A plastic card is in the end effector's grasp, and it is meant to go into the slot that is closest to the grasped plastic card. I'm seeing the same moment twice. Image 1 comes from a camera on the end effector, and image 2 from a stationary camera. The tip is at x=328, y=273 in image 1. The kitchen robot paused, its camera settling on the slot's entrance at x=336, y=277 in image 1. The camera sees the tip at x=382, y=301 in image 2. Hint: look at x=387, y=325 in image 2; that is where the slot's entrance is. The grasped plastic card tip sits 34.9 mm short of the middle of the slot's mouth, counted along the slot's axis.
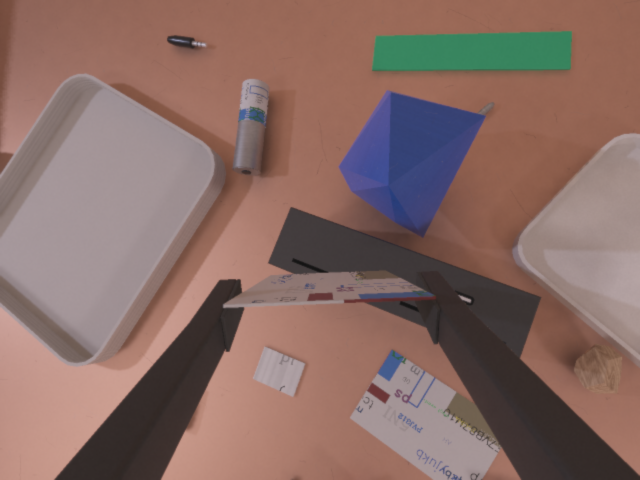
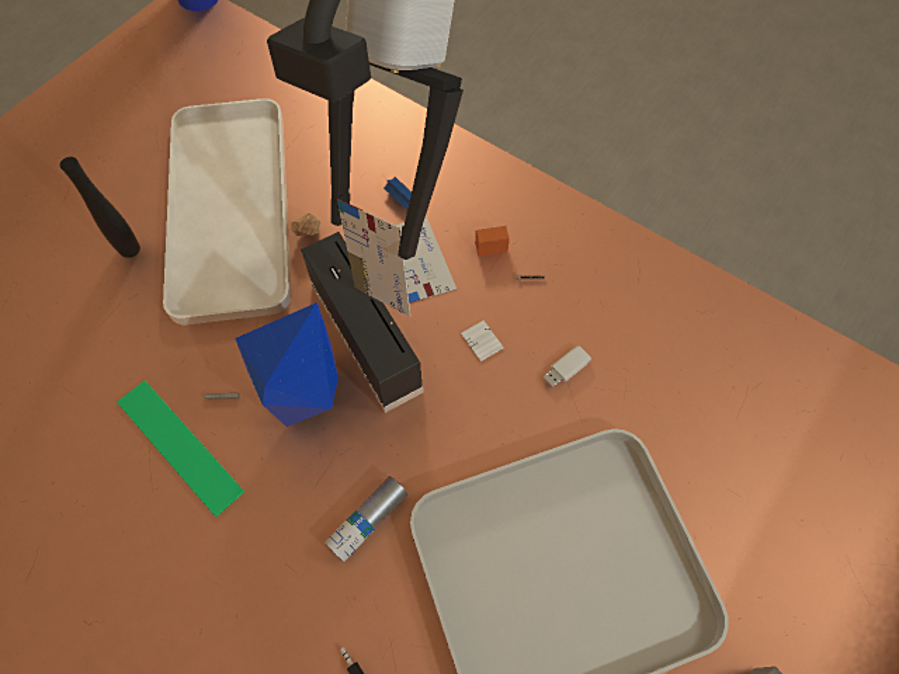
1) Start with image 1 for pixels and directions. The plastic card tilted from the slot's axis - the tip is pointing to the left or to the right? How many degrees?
left, 11°
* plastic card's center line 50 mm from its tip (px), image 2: x=374, y=252
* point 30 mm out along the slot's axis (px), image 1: x=326, y=272
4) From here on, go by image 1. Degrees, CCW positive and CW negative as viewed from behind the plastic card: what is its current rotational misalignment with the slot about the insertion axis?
24°
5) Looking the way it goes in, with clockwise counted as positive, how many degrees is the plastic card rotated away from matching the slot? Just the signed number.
-24
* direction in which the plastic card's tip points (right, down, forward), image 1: [0.02, 0.00, 1.00]
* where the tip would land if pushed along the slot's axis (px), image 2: x=386, y=323
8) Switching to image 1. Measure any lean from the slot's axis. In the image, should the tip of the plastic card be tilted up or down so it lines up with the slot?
down
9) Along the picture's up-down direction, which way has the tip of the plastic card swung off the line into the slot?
Upward
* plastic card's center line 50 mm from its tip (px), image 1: x=328, y=285
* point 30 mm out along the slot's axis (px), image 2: x=384, y=307
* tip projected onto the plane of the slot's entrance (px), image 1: x=339, y=278
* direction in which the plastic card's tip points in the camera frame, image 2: [0.04, 0.65, 0.76]
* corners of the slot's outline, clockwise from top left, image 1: x=293, y=258, x=383, y=293, x=382, y=297, x=291, y=261
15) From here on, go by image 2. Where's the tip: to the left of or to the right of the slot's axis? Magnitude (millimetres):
left, 1 mm
